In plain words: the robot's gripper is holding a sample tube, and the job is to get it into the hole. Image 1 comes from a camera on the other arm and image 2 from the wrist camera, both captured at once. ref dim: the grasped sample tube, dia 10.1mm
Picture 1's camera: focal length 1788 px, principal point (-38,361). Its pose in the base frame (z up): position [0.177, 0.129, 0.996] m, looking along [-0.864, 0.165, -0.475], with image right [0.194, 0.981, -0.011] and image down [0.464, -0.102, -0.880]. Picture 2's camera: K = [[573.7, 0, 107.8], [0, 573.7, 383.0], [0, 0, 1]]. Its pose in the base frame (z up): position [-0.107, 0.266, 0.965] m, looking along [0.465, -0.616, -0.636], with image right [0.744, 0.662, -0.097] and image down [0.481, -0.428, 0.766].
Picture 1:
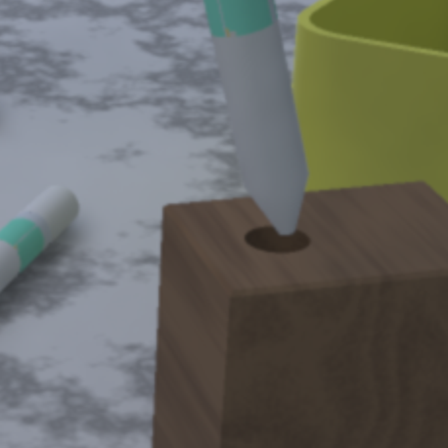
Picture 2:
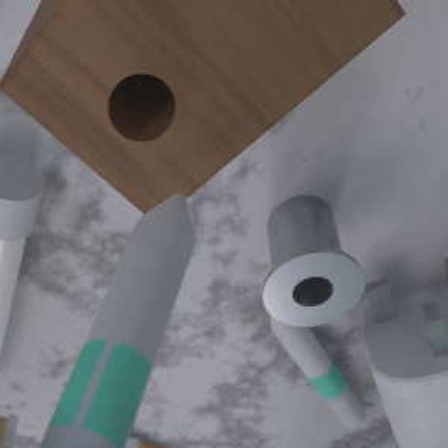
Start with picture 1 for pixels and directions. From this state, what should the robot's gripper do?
Swing the sample tube's rear end 15 degrees right, pivoting on its tip. Shift the sample tube 1.5 mm left and 13.4 mm away from the camera. Then push it straight in.
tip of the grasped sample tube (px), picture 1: (287,231)
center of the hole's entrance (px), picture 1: (277,239)
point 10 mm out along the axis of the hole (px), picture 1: (281,183)
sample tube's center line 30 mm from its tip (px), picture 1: (250,54)
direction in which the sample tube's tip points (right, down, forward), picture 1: [0.27, 0.86, 0.43]
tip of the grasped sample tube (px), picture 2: (179,199)
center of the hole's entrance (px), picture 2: (141,109)
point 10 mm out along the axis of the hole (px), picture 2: (137,139)
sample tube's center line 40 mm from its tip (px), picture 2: (104,393)
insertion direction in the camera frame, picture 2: [0.10, -0.77, 0.64]
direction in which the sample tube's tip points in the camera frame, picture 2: [0.31, -0.81, 0.50]
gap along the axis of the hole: 7.5 mm
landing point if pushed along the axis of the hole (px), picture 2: (179,175)
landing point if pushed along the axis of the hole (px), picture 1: (283,274)
